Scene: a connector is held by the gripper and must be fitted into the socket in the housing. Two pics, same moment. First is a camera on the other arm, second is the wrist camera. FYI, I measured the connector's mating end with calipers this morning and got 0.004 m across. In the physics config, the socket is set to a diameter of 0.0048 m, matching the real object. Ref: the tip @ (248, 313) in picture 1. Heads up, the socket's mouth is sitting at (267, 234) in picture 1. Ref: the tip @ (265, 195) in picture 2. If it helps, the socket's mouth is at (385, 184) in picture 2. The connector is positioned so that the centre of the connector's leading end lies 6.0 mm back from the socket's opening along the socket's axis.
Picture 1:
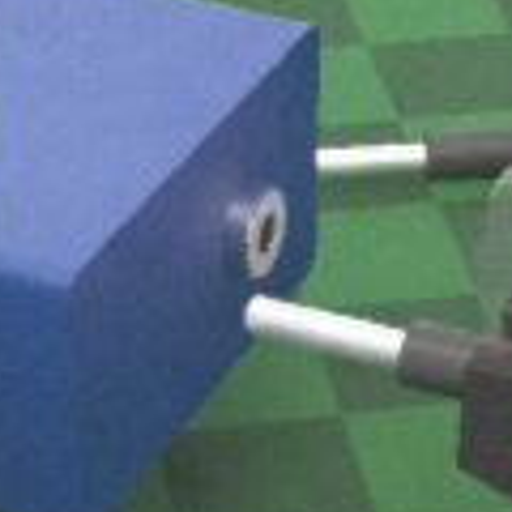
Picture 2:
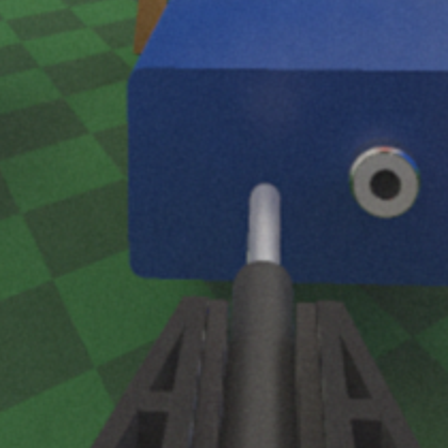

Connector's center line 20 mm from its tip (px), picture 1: (427, 357)
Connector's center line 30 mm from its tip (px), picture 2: (260, 377)
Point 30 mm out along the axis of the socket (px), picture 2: (415, 349)
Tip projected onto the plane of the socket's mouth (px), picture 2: (267, 171)
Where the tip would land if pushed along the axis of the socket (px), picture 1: (197, 300)
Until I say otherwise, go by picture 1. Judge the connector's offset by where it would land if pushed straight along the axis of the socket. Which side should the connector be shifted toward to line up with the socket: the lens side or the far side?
the far side
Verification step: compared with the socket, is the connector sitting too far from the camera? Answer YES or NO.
NO
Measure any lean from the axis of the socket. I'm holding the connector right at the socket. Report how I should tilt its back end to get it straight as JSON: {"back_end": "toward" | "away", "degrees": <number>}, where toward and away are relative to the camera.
{"back_end": "toward", "degrees": 2}
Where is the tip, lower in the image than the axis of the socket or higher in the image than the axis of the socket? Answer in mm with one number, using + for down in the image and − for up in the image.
8.7
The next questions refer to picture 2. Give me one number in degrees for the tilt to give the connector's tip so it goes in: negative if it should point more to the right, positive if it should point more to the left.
-2°
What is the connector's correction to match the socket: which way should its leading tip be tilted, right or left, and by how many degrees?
Right, 2 degrees
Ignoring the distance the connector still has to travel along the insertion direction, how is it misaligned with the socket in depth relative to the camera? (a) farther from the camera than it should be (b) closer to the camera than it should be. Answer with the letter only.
b
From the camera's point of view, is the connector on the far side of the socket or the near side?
The near side
